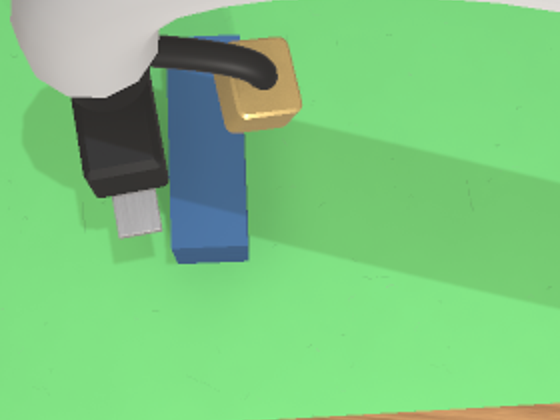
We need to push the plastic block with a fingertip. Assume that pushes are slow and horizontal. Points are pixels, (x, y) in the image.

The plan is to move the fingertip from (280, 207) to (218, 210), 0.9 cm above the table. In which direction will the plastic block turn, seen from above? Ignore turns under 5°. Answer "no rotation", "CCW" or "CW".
CW

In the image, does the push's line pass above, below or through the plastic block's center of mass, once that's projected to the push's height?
Below it

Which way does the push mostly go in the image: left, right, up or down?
left
